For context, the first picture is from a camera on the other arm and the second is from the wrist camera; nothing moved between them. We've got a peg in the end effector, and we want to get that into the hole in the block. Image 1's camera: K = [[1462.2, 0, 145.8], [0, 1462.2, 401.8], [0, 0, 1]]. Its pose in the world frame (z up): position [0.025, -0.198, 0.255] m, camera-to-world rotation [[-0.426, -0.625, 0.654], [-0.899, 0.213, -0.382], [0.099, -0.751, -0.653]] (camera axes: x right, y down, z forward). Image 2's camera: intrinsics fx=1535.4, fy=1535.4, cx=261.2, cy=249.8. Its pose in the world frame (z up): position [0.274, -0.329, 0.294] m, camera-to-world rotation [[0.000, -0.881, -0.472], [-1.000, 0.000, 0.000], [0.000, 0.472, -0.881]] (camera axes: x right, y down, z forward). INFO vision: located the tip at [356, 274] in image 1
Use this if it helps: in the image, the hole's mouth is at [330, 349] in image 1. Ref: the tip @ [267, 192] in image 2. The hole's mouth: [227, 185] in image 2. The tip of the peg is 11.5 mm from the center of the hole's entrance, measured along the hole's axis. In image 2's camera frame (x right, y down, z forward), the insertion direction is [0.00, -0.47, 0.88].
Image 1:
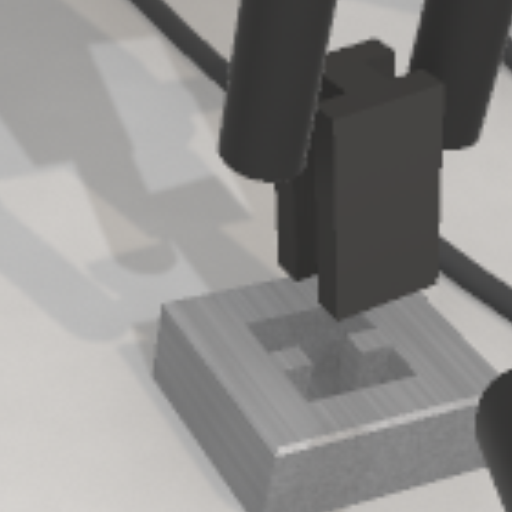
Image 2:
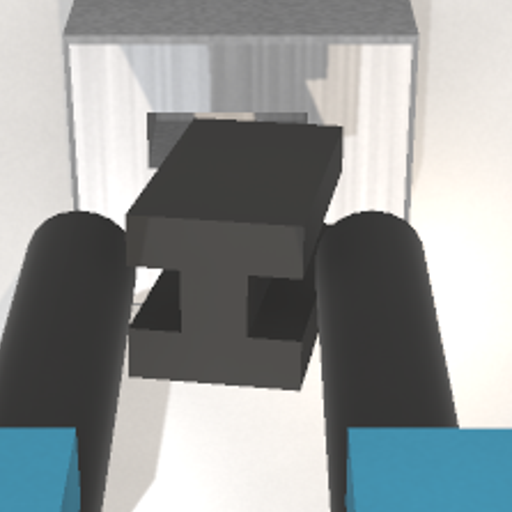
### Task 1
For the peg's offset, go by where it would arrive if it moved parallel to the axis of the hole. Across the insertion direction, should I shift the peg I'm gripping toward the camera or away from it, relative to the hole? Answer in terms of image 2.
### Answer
I should shift it away from the camera.
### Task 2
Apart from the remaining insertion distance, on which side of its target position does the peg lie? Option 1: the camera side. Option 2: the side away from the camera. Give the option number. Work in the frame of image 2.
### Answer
1
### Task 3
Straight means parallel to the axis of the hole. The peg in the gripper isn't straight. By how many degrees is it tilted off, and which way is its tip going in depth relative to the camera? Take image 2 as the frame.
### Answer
6°, tip away from the camera
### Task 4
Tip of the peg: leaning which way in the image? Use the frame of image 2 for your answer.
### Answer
Right
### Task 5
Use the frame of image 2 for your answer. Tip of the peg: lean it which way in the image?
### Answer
Left
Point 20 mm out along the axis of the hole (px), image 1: [352, 254]
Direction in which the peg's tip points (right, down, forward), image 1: [0.10, 0.77, 0.63]
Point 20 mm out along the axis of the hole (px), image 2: [224, 253]
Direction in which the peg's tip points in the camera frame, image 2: [0.16, -0.36, 0.92]
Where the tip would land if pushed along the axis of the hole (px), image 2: [267, 156]
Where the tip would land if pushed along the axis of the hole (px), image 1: [344, 327]
